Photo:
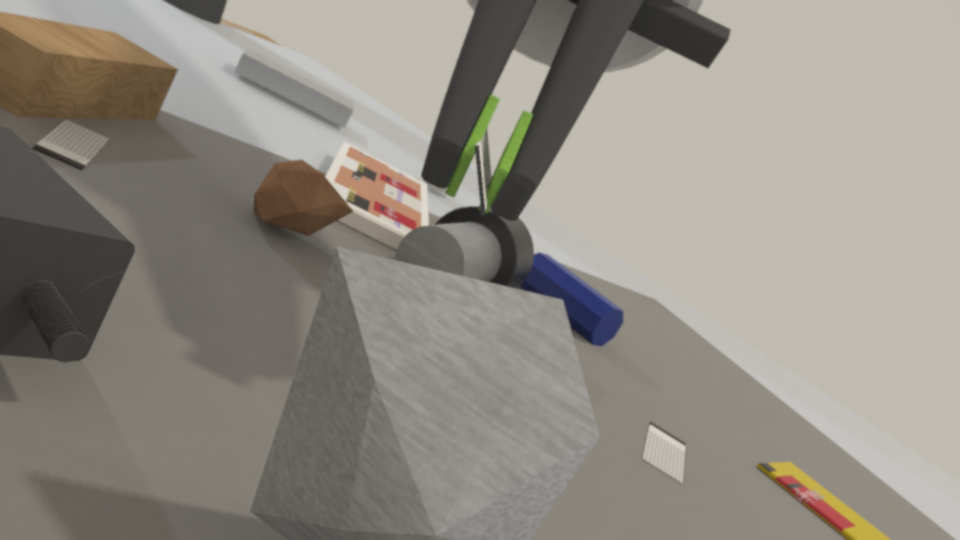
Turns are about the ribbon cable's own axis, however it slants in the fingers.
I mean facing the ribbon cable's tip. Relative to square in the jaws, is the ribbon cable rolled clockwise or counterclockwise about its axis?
counterclockwise
